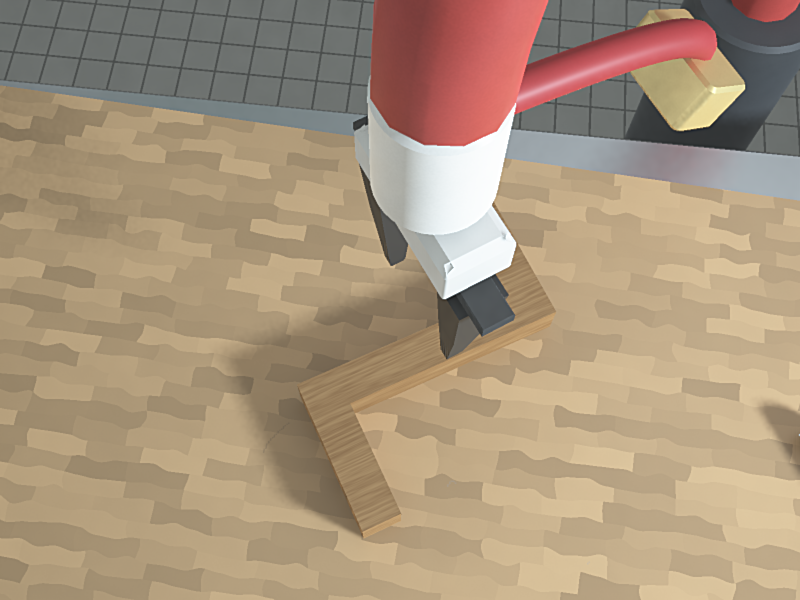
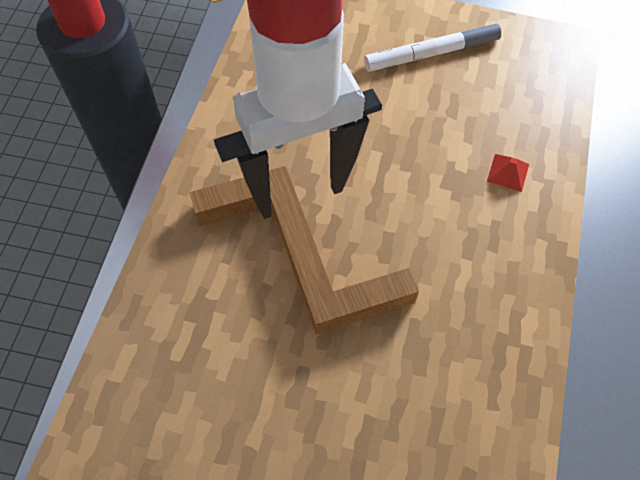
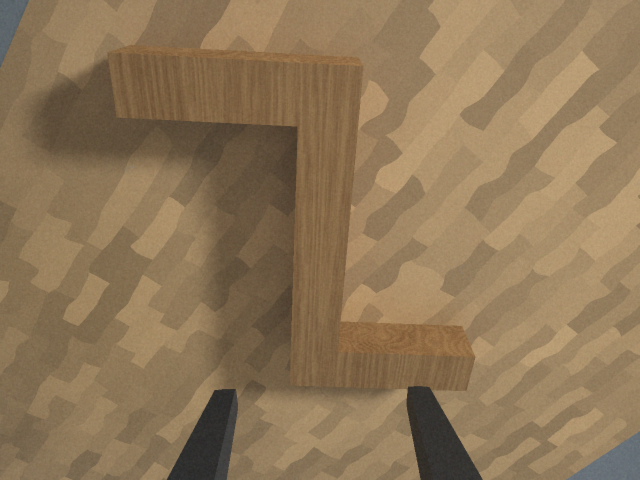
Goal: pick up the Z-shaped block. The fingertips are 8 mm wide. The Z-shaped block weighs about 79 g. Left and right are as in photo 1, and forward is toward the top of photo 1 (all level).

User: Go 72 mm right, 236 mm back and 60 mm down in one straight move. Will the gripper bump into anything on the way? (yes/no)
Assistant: no
